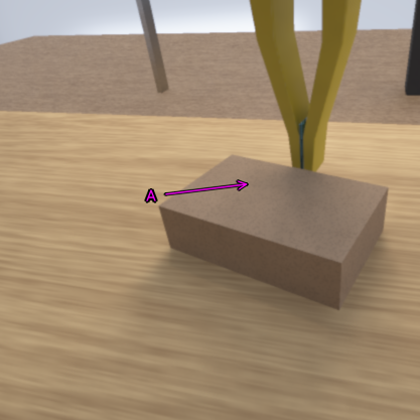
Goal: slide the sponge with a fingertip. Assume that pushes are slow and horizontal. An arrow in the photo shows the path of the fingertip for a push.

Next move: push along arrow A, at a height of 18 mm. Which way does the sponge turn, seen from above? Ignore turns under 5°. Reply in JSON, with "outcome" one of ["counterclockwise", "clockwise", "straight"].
{"outcome": "clockwise"}
